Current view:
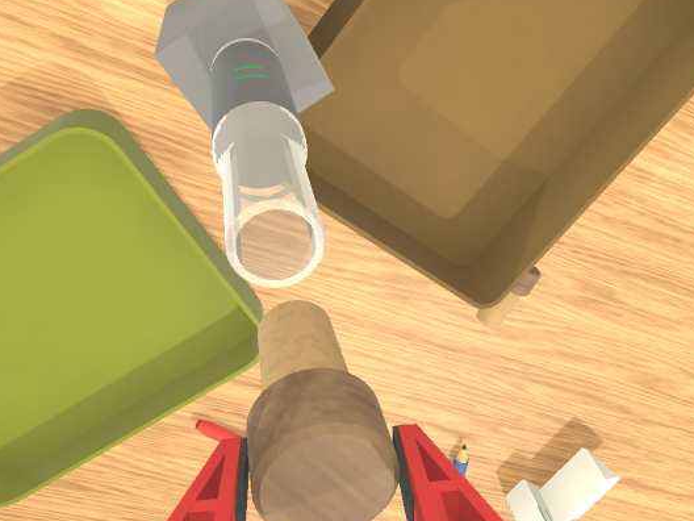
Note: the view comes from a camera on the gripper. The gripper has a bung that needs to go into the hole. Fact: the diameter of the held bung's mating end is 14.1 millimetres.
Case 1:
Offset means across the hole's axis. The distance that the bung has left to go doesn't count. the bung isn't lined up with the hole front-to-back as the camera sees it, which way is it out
back, away from the camera
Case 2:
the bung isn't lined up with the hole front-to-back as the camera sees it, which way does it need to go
forward, toward the camera
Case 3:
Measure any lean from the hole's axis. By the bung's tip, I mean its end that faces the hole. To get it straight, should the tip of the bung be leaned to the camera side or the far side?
Lean it 2° to the camera side.
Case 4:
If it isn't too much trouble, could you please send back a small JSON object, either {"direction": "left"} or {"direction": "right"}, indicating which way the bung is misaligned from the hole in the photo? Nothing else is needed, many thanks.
{"direction": "right"}
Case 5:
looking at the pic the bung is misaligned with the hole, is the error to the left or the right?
to the right
